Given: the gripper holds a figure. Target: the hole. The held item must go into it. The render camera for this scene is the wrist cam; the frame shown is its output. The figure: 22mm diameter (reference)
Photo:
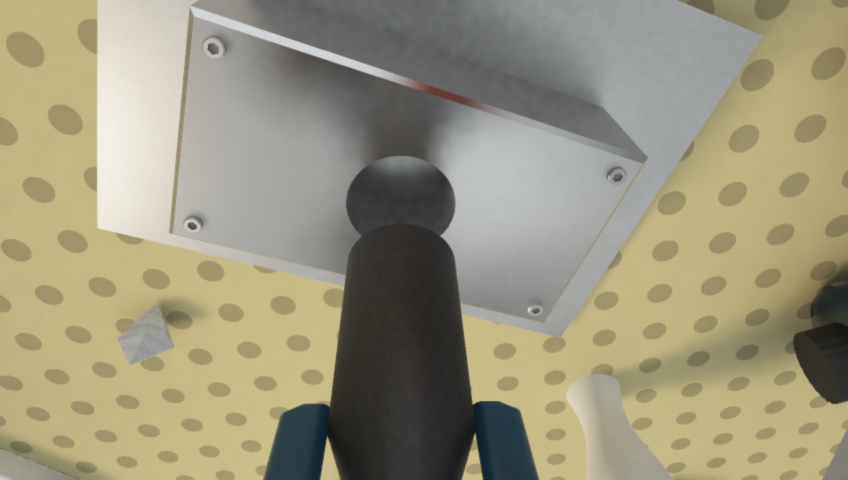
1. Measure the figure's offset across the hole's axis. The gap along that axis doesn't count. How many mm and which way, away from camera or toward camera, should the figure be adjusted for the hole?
3.8 mm toward the camera.
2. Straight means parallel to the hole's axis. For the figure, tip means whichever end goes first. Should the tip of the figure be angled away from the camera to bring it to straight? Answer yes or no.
yes
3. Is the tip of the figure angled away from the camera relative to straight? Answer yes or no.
no
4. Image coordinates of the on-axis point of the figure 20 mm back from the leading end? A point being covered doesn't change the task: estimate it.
[401, 340]
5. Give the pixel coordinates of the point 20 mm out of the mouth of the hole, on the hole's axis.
[401, 258]
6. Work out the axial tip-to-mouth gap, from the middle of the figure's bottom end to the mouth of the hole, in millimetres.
17.2 mm
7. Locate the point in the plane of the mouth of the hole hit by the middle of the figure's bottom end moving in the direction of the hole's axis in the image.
[401, 220]
